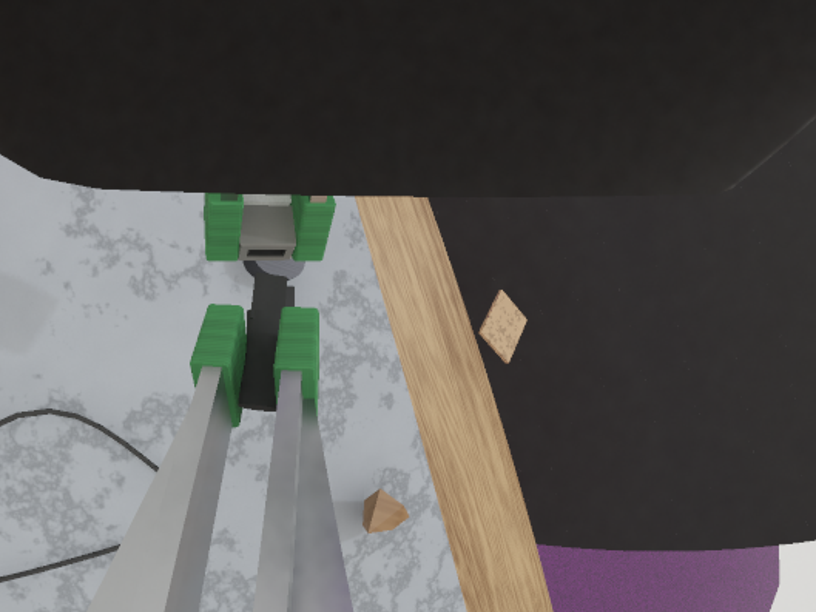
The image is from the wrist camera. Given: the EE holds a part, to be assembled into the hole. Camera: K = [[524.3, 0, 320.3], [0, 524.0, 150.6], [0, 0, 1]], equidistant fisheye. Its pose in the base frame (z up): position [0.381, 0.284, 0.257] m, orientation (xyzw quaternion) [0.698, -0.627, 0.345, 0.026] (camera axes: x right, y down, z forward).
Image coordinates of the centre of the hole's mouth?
[266, 253]
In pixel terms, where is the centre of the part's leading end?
[271, 277]
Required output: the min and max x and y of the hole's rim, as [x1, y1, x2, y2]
[248, 250, 284, 256]
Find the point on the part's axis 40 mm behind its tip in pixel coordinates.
[259, 393]
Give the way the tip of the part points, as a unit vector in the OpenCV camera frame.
[0.02, -0.65, 0.76]
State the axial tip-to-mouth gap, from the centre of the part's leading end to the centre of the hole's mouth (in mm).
7.9 mm
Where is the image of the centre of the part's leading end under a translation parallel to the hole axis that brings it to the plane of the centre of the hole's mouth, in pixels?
[269, 254]
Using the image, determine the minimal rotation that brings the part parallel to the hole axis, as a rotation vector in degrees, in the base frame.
[3, -6, 13]
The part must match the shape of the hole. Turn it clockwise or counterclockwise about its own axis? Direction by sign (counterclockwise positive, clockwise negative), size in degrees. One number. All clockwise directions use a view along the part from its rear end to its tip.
-2
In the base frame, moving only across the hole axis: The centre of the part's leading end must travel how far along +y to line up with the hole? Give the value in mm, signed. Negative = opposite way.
+1.4
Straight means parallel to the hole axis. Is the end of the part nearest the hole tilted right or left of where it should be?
right
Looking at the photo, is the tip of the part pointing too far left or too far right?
It's pointing too far right.
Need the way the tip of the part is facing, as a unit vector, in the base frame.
[0.92, -0.24, -0.31]
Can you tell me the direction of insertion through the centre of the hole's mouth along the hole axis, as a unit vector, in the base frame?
[0.98, 0.00, -0.21]
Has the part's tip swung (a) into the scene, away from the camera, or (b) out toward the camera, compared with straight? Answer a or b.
a
